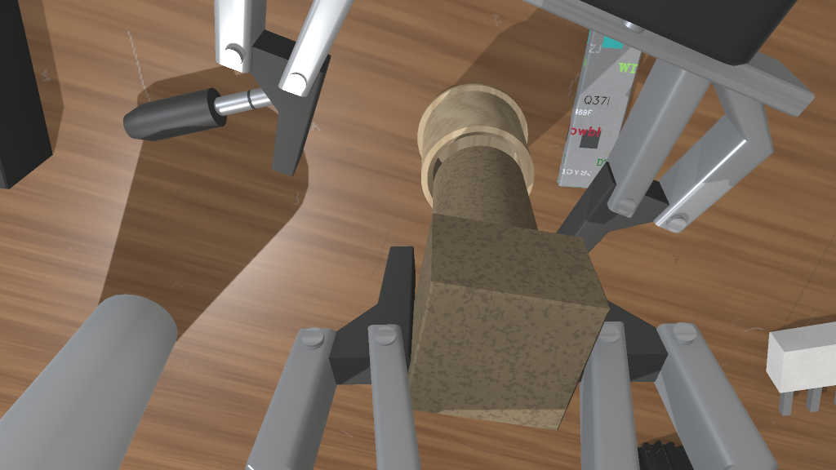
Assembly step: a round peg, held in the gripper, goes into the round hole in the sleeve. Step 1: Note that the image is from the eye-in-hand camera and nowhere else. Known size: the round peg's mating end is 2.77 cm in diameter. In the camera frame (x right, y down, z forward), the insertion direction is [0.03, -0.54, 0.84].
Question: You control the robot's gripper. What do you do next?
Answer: It's lined up and straight, so guide it straight in.
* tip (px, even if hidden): (478, 185)
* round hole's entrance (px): (477, 178)
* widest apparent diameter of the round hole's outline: 90 px
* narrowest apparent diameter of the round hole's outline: 79 px
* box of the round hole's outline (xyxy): [432, 137, 522, 216]
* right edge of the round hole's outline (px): (522, 172)
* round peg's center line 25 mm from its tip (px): (483, 226)
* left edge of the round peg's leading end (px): (440, 190)
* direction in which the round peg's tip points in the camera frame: [0.03, -0.52, 0.85]
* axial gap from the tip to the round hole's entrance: 0.39 cm
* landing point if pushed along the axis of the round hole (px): (477, 179)
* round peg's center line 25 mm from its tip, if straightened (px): (483, 228)
